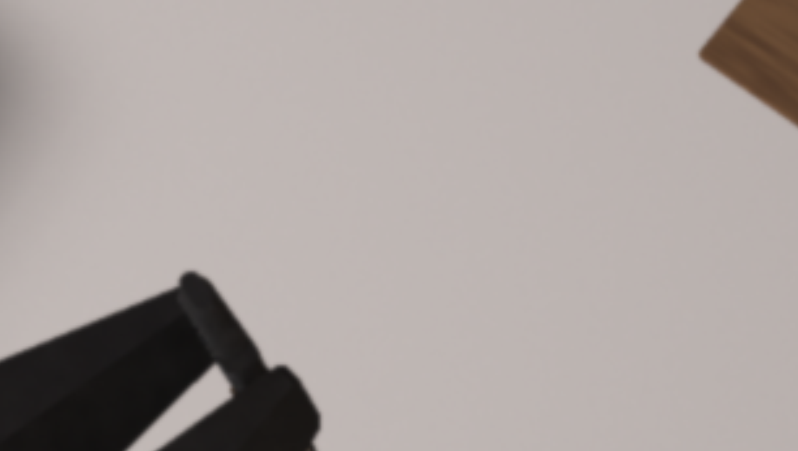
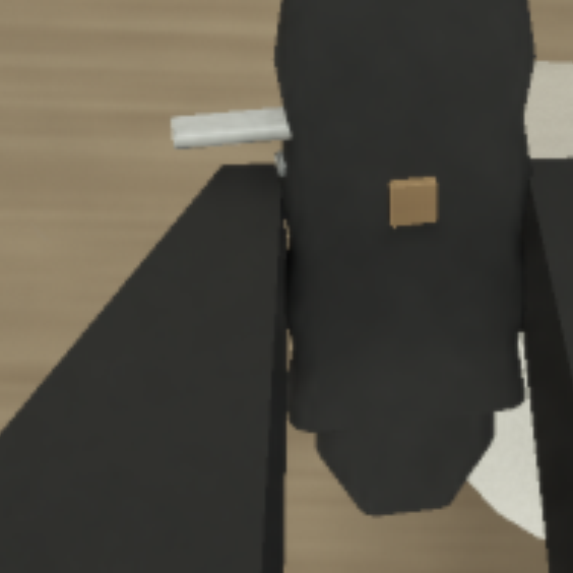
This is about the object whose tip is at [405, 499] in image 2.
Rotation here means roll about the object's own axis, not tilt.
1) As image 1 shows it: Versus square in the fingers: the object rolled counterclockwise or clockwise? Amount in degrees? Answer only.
clockwise, 8 degrees

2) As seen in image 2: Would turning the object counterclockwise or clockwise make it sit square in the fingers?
clockwise

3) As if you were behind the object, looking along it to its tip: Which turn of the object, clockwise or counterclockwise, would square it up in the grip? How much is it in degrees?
clockwise, 8 degrees
